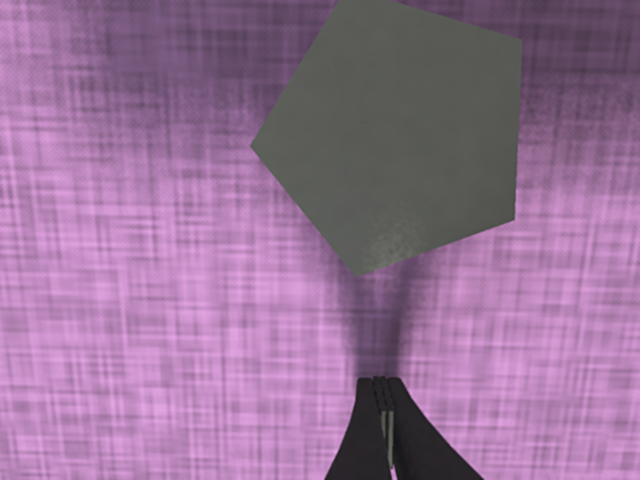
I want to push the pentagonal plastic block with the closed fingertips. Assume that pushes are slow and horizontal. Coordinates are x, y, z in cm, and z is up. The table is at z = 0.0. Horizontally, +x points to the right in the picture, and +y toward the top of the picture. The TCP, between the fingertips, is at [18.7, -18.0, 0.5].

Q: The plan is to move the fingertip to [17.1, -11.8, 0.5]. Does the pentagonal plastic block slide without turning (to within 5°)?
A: No

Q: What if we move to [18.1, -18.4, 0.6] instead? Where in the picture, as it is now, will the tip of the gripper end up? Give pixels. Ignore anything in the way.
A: [358, 418]
